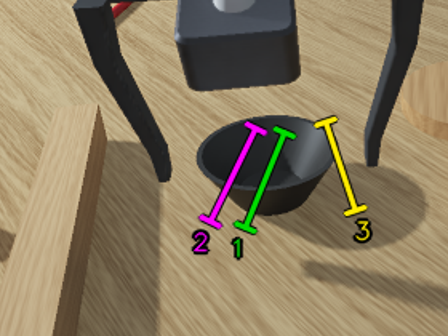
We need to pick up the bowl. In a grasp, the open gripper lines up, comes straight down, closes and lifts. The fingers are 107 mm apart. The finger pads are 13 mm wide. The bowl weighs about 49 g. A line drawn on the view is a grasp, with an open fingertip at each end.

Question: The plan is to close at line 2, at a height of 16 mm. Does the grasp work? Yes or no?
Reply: Yes
